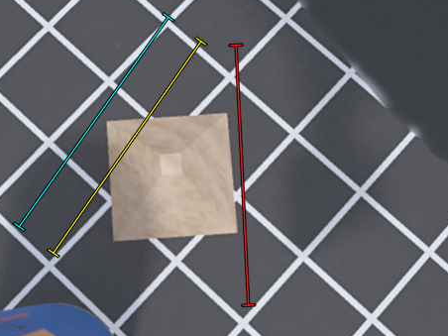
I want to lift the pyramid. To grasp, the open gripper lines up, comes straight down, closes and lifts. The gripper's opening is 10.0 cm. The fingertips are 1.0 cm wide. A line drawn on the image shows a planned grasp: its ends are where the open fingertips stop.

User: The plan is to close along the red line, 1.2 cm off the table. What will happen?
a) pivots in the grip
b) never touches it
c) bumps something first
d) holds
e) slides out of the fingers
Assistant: b
